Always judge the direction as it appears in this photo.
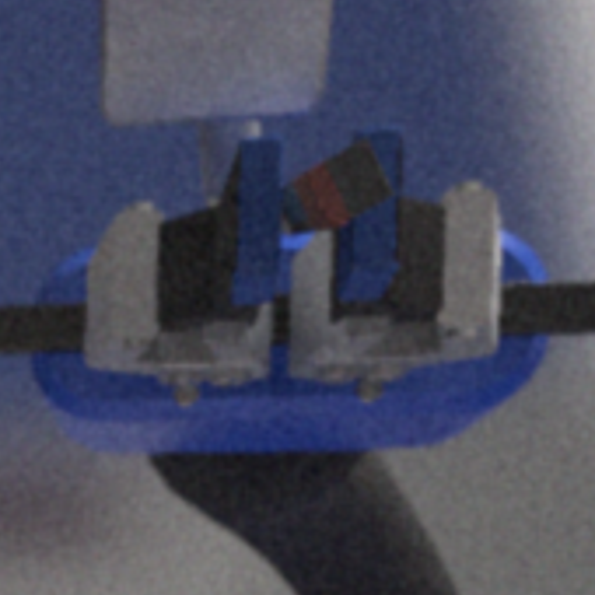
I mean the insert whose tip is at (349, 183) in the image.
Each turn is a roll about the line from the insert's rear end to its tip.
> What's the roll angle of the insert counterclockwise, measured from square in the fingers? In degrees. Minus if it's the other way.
26.9

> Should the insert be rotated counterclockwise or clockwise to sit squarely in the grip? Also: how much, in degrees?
clockwise, 26.9°
